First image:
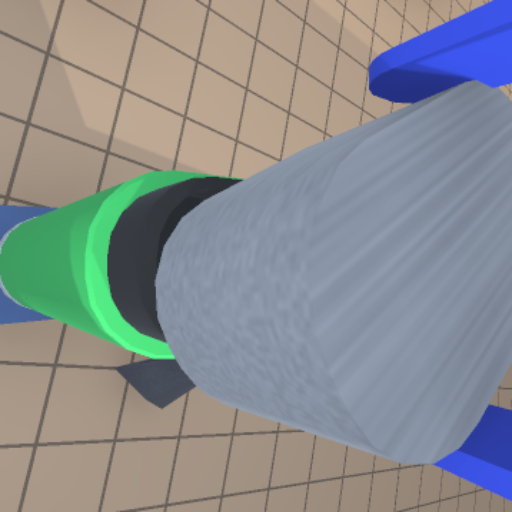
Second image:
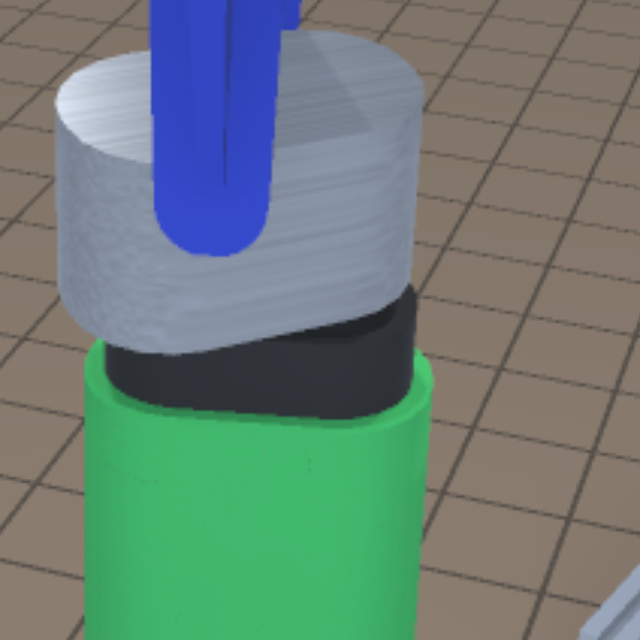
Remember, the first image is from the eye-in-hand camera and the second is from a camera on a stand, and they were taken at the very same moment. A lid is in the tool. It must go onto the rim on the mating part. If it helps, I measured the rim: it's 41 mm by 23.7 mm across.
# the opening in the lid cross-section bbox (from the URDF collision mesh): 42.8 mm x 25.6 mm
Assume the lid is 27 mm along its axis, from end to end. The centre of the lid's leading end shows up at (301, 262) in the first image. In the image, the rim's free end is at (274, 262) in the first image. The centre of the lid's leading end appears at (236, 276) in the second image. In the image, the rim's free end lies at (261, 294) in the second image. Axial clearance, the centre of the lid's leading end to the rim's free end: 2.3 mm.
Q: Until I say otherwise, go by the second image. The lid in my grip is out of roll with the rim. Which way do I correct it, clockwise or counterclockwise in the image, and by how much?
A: Clockwise, by 28°.
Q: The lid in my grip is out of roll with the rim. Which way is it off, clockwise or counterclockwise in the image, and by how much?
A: Counterclockwise, by 28°.
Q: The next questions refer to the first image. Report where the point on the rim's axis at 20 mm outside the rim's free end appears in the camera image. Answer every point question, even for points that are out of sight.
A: (380, 262)
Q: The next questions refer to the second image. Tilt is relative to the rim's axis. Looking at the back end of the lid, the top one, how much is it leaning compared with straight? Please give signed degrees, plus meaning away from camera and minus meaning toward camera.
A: -4°
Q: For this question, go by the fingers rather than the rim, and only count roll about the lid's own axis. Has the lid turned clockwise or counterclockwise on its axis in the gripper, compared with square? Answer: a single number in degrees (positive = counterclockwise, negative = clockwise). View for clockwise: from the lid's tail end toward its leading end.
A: 28
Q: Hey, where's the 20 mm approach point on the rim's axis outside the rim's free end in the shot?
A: (266, 156)
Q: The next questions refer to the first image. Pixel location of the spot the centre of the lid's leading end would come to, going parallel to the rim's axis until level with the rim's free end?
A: (291, 262)
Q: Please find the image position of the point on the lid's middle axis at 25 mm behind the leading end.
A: (451, 244)
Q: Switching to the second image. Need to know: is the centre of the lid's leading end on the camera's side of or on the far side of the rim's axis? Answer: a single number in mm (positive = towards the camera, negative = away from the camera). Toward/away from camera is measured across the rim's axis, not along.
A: 0
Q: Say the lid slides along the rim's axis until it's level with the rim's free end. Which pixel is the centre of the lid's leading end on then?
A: (236, 292)
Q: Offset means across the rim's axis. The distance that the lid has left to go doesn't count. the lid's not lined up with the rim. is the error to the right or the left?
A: to the left
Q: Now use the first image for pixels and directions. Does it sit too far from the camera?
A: Yes.
